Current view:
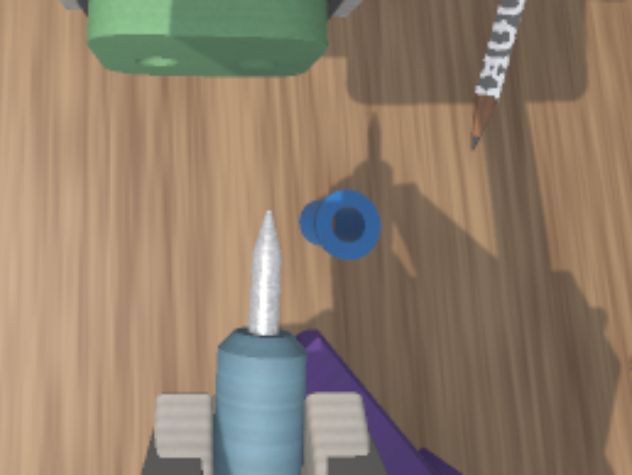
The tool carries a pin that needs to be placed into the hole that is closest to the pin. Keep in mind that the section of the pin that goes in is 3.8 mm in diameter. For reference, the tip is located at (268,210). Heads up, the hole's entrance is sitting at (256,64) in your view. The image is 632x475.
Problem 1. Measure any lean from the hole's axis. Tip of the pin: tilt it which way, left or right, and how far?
3° to the left

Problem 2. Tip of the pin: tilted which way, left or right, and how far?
3° to the right
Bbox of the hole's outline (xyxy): [234, 60, 278, 67]
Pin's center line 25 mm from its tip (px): (259,416)
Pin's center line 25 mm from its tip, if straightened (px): (268,416)
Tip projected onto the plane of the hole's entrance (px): (269,61)
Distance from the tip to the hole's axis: 2.9 mm
